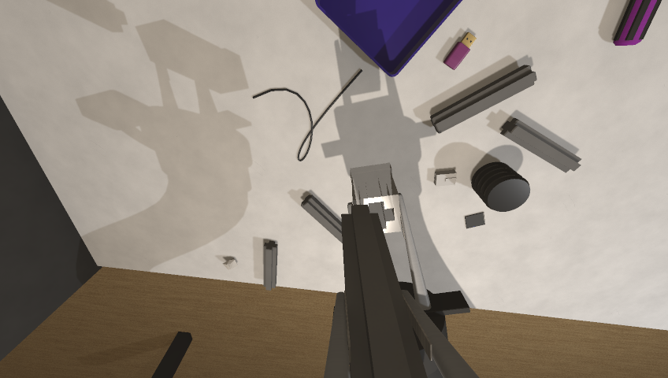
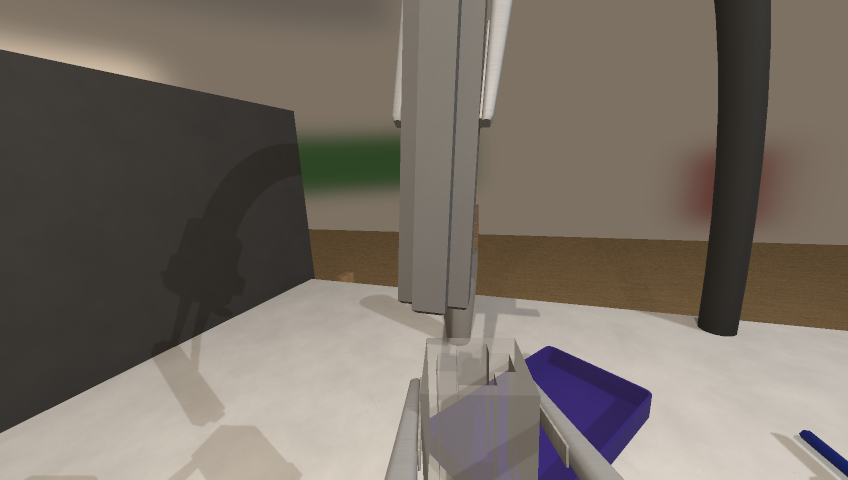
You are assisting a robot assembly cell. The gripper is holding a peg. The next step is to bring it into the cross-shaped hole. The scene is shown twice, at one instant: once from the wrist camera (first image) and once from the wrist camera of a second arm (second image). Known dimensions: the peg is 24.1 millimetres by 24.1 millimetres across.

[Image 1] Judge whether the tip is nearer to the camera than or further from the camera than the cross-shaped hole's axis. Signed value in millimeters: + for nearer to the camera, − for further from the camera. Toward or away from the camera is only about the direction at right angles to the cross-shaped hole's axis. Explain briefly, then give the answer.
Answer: Image 1: tip at (359, 219), cross-shaped hole at (377, 216)
Image 2: tip at (434, 302), cross-shaped hole at (474, 361)
Let g be the gap along the axis, d the offset away from image 1's camera, and s the offset to the right in image 1
s ≈ -13.0 mm
In image 1 it looks 0.1 mm out along the axis: 0.57 g + 0.82 d + 0.05 s = 0.1
In image 2 it looks 19.2 mm out along the axis: 0.86 g - 0.51 d + 0.03 s = 19.2
Solving: g = 16.5 mm, d = -10.6 mm
Final answer: 10.6
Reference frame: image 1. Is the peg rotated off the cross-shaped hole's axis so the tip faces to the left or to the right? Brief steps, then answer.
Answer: Tip at (359, 219)
50 mm back along its center line: (369, 276)
If it were straight, that would be at (362, 277)
The difference has a component of 6.7 px to the right
At about 2.02 px/mm, that's 6.7 / 2.02 = 3.3 mm
Its back end leans asin(3.3 / 50) = 4° that way, so its tip points to the left
Final answer: Left
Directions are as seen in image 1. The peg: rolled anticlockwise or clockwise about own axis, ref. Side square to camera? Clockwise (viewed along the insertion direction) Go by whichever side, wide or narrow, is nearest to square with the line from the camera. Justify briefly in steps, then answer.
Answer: Across its tip, its midline runs from (343, 219) to (375, 218)
Square to the camera, that would run from (343, 221) to (375, 216)
So it's rolled about 9° clockwise
Final answer: Clockwise
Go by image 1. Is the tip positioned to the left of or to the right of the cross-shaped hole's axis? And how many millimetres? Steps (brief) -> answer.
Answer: Tip at (359, 219), cross-shaped hole at (377, 216)
Gap along the axis ≈ 16.5 mm
Pushed straight in, it lands at (358, 206)
Its miss has a component of 17.8 px to the left
Scale that way ≈ 1.36 px/mm
Offset = 17.8 / 1.36 = 13.1 mm
Final answer: Left, 13.1 mm
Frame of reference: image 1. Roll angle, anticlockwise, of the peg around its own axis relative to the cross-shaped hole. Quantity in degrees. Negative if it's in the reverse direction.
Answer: -8
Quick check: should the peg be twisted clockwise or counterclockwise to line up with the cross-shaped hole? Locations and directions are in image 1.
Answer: counterclockwise
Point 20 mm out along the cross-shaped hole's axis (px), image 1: (380, 233)
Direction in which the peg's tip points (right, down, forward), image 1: [-0.01, -0.46, 0.89]
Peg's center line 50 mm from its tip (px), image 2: (440, 157)
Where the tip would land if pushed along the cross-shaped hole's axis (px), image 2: (436, 345)
